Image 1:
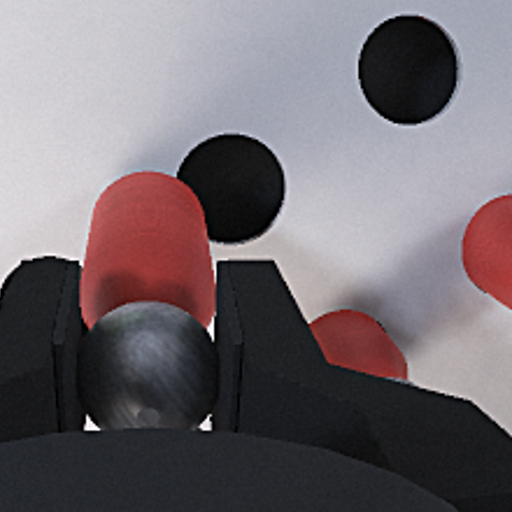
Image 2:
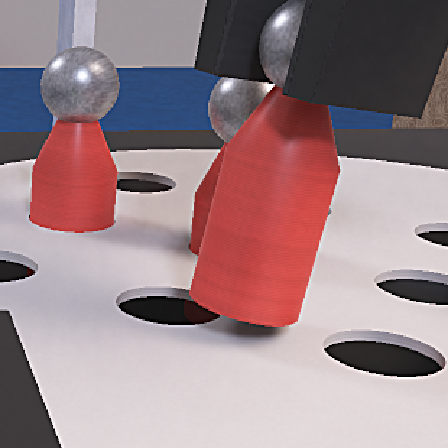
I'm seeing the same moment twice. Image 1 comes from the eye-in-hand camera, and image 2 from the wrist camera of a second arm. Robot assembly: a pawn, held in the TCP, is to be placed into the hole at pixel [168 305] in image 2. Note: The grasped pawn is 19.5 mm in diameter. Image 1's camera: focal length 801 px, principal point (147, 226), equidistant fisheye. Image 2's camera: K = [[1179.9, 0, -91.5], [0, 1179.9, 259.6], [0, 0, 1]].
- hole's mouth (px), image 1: (231, 190)
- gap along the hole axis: 4 mm
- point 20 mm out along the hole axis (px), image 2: (178, 204)
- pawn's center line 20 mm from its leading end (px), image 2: (270, 201)
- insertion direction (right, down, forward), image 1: [0.00, -0.21, 0.98]
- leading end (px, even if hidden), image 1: (147, 224)

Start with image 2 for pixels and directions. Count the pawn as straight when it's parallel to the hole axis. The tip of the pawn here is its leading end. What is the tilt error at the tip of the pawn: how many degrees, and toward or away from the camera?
6° toward the camera

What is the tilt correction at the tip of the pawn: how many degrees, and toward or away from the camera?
6° away from the camera
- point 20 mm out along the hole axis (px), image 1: (244, 211)
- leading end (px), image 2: (242, 307)
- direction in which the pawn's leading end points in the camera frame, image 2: [-0.18, 0.95, 0.26]

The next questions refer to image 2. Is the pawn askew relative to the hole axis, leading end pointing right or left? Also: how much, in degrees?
left, 8 degrees
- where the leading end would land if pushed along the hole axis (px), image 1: (147, 219)

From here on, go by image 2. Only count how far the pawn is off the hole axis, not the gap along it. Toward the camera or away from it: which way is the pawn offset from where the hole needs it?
Toward

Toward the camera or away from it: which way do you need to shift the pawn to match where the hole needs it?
Away

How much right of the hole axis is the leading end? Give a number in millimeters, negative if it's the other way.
13

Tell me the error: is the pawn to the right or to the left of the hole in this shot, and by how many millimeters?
To the right, 13 millimeters
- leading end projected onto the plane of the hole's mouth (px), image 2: (239, 329)
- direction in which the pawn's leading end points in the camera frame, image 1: [0.00, -0.38, 0.93]
